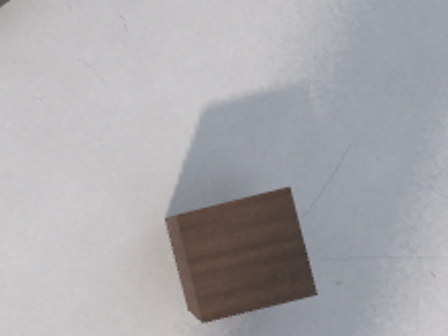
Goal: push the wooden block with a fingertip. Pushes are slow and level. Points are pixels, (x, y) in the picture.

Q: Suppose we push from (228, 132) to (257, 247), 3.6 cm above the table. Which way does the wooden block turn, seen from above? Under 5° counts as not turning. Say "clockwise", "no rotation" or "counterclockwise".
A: clockwise
